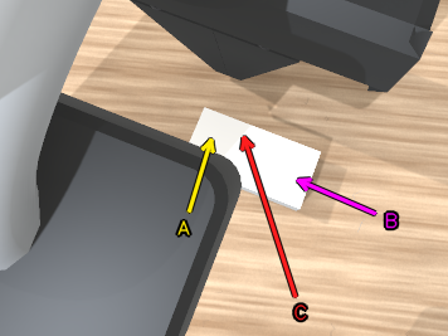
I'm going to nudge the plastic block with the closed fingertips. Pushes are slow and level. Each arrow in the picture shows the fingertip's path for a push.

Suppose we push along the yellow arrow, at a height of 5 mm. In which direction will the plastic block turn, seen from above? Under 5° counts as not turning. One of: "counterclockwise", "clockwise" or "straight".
clockwise
